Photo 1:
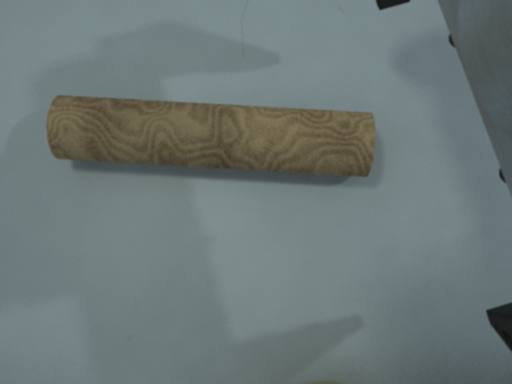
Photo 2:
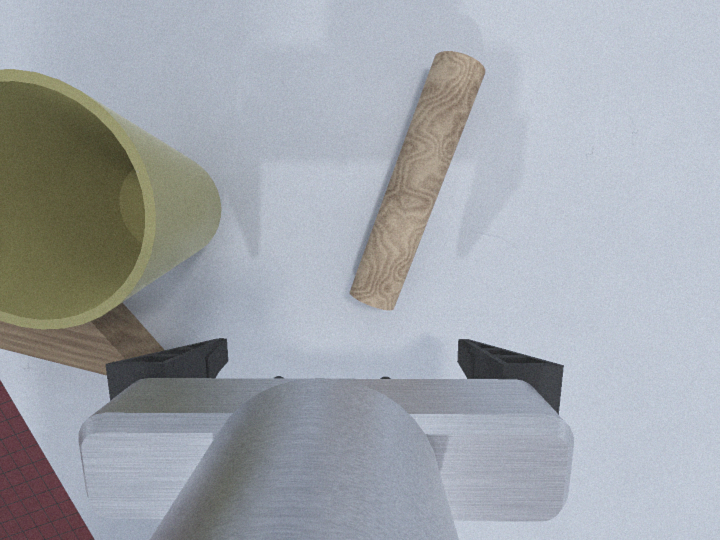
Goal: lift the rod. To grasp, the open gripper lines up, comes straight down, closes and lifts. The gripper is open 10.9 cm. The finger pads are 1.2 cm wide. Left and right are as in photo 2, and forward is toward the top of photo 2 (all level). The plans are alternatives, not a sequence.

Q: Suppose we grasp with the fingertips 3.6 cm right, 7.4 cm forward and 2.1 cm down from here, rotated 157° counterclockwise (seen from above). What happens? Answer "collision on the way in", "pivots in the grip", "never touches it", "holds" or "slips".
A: slips

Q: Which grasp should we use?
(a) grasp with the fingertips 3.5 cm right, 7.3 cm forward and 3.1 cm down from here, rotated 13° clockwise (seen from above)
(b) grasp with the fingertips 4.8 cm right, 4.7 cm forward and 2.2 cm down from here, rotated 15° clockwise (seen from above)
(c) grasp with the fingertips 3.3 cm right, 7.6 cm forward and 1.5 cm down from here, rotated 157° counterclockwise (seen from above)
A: (a)

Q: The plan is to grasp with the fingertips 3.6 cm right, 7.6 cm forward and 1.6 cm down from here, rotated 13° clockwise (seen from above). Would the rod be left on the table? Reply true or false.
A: true

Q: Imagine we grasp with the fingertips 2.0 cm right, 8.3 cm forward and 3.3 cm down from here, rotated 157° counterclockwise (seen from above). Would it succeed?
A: Yes.

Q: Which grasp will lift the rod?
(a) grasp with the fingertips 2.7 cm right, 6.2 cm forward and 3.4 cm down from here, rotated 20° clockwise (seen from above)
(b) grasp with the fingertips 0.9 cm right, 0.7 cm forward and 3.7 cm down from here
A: (a)

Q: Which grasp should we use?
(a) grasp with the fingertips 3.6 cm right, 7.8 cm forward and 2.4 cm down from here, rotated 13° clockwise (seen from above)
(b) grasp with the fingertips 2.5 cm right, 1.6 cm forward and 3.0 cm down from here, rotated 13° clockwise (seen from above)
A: (b)
